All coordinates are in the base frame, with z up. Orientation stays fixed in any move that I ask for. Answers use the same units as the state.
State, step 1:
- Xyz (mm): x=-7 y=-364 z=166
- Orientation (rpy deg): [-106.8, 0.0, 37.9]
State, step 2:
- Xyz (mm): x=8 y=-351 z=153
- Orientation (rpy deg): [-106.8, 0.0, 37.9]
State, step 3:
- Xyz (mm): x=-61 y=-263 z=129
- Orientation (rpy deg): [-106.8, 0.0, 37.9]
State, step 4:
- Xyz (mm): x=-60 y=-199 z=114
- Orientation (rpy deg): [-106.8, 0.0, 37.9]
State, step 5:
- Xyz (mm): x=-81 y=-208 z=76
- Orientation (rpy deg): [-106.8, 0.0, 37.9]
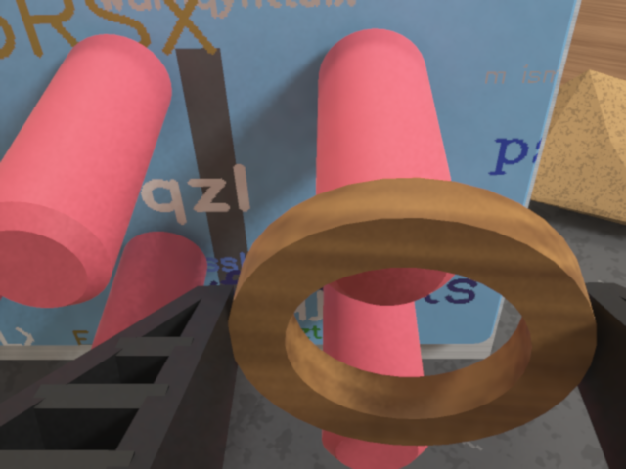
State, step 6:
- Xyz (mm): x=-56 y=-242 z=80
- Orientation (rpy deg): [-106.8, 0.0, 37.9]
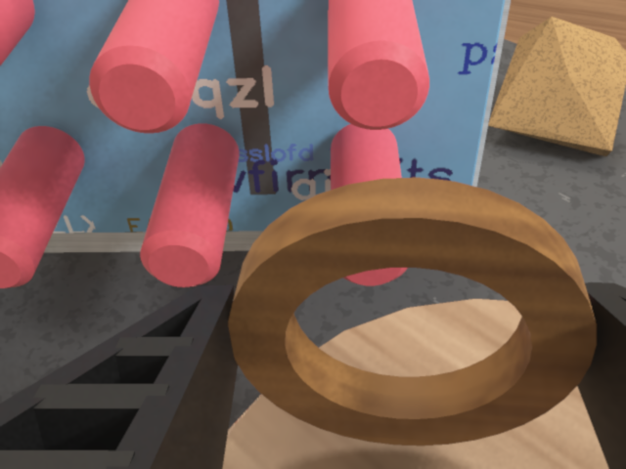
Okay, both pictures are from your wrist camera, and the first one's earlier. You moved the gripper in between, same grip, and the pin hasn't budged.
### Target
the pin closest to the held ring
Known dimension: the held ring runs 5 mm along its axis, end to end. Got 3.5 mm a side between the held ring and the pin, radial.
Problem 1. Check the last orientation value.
[-106.8, 0.0, 37.9]
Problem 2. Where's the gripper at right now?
x=-56 y=-242 z=80
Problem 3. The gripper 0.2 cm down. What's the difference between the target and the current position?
x=0 y=0 z=-2
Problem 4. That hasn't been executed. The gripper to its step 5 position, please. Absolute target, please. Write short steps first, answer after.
Now at x=-56 y=-242 z=80
Move by x=-25 y=34 z=-4
x: -56 - 25 = -81
y: -242 + 34 = -208
z: 80 - 4 = 76
So: x=-81 y=-208 z=76
